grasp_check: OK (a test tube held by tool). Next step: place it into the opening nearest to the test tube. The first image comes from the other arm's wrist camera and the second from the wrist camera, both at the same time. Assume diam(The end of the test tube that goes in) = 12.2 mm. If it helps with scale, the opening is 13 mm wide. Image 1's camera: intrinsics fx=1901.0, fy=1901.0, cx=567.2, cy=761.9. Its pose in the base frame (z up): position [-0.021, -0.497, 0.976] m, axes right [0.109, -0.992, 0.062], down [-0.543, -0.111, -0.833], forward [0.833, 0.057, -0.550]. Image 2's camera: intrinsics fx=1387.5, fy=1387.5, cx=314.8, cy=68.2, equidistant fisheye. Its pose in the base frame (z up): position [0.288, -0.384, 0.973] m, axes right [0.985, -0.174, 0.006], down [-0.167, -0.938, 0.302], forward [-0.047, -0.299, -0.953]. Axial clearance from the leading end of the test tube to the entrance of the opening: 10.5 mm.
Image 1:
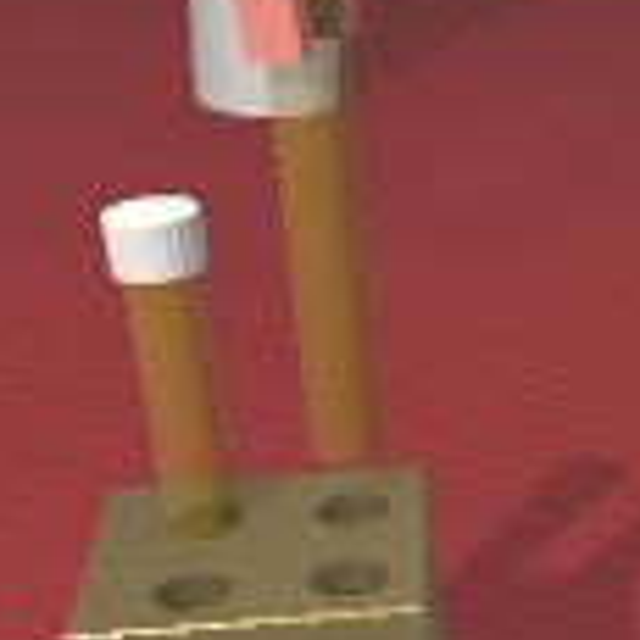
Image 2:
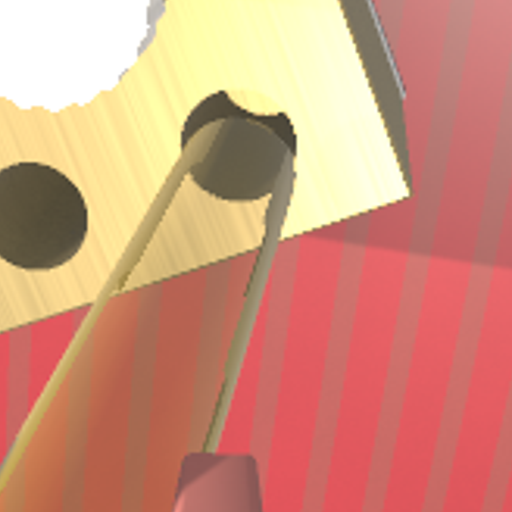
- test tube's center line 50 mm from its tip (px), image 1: (317, 159)
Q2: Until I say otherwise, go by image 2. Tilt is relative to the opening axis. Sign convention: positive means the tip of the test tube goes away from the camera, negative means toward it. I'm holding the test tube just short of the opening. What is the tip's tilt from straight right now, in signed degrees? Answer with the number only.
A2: -3
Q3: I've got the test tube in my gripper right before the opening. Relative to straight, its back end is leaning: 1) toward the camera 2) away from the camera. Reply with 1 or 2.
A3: 2
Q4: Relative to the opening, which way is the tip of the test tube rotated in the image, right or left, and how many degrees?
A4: Right, 2 degrees
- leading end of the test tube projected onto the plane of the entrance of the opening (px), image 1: (355, 506)
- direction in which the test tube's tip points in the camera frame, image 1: [0.03, 0.80, 0.60]
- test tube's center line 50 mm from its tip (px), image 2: (143, 391)
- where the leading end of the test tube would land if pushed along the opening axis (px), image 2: (246, 146)
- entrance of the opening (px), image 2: (238, 145)
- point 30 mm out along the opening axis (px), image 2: (209, 228)
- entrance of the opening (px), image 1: (353, 508)
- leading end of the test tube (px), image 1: (348, 450)
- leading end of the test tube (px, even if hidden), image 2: (238, 171)
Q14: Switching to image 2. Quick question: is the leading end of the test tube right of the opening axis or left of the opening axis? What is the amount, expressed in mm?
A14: right, 0.9 mm
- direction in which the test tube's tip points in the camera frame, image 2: [0.08, -0.24, 0.97]
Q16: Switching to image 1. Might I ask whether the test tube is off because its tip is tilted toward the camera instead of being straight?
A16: No
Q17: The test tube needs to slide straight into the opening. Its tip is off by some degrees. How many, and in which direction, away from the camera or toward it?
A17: 4 degrees, away from the camera.
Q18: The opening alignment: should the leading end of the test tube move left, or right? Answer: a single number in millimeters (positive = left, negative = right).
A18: 0.4
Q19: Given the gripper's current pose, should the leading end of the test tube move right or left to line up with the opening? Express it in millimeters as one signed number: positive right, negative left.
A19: -0.4
